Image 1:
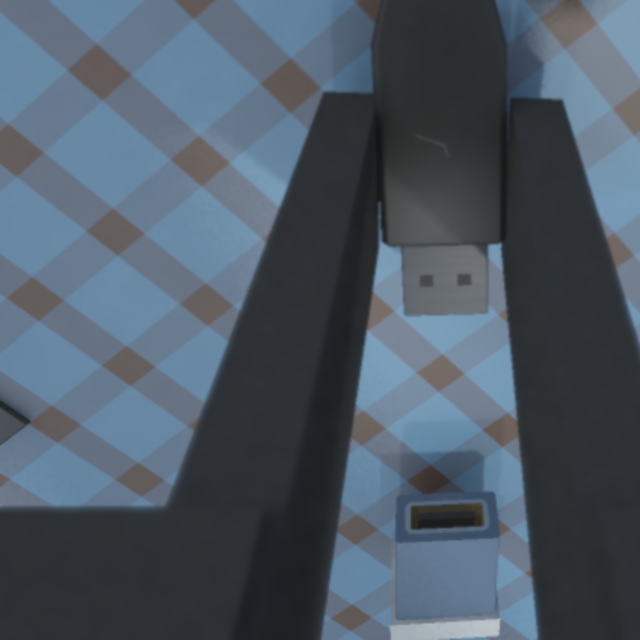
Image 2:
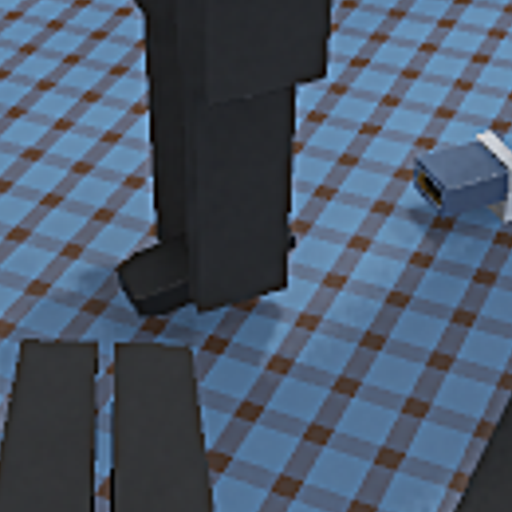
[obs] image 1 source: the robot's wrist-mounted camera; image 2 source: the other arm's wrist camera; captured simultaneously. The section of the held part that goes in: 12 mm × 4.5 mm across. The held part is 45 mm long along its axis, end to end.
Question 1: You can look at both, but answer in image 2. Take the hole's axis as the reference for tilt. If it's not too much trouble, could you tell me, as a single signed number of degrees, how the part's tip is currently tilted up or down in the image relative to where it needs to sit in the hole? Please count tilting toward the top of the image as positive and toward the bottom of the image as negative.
+6°

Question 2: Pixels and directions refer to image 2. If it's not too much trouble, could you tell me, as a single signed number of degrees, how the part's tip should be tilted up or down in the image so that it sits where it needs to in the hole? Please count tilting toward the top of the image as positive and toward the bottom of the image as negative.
-6°

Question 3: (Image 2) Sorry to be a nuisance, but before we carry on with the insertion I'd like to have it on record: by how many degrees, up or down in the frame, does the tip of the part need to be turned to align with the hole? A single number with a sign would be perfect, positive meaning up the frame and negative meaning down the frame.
-6°

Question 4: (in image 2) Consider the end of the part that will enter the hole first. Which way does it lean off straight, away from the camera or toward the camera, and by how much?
Toward the camera, 2°

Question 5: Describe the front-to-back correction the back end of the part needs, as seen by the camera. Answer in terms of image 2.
Leaning toward the camera

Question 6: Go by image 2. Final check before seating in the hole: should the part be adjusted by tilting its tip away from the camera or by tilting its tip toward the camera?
It should be adjusted by tilting its tip 2° away from the camera.

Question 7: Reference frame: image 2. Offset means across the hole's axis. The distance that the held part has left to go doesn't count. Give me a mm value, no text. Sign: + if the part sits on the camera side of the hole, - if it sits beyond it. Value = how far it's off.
2

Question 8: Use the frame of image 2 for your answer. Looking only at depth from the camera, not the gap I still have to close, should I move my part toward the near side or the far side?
Toward the far side.
